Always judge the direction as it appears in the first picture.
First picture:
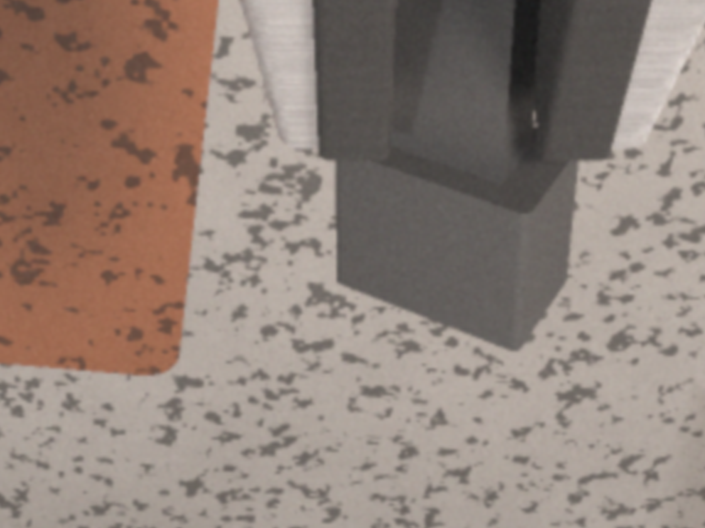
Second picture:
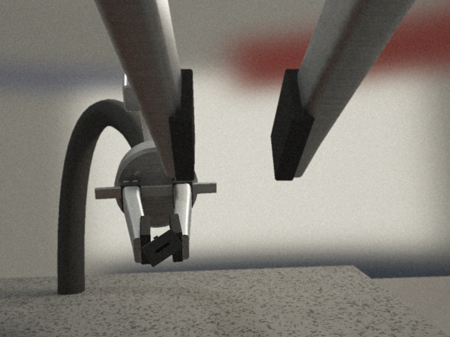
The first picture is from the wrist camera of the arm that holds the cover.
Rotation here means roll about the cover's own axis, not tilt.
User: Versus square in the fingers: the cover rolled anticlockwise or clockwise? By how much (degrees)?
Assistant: Clockwise, 30°
